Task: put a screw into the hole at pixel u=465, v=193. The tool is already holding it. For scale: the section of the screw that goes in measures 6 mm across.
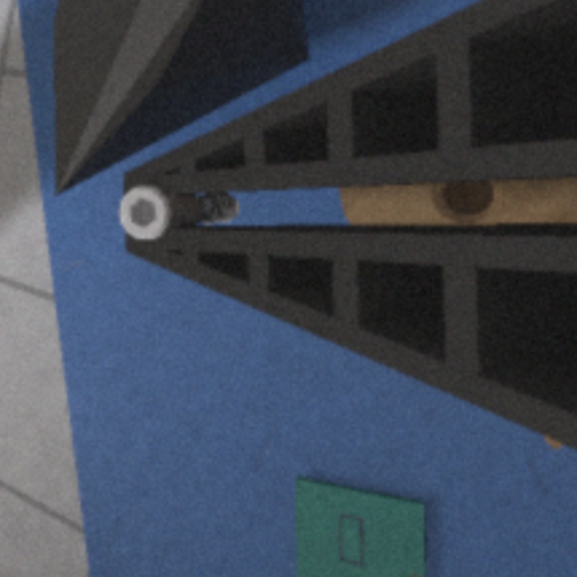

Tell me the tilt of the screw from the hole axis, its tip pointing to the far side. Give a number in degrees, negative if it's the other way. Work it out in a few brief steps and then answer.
If it were straight, the screw would be seen about 22° from end-on
It's seen about 22° from end-on
Its back end leans 22 - 22 = 0°
Answer: 0
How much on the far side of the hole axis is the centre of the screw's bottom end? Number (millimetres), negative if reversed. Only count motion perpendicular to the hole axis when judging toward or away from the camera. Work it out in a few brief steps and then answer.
Tip at (224, 207), hole at (465, 193)
Gap along the axis ≈ 0.2 mm
Pushed straight in, it lands at (225, 207)
Its miss has a component of 239.0 px to the far side
Scale that way ≈ 5.9 px/mm
Offset = 239.0 / 5.9 = 40.5 mm
Answer: 40.5
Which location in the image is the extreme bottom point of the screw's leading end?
(225, 222)
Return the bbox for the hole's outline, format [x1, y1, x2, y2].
[439, 171, 492, 215]
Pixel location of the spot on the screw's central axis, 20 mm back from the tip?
(181, 210)
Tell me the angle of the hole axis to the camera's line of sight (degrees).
9
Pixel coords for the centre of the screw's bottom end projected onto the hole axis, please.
(465, 193)
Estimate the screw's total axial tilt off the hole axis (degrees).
0
